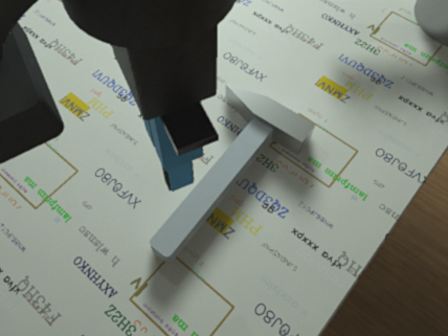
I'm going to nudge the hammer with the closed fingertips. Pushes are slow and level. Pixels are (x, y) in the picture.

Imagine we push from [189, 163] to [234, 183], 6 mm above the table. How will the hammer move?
It slides, and turns counterclockwise by about 25° (seen from above).
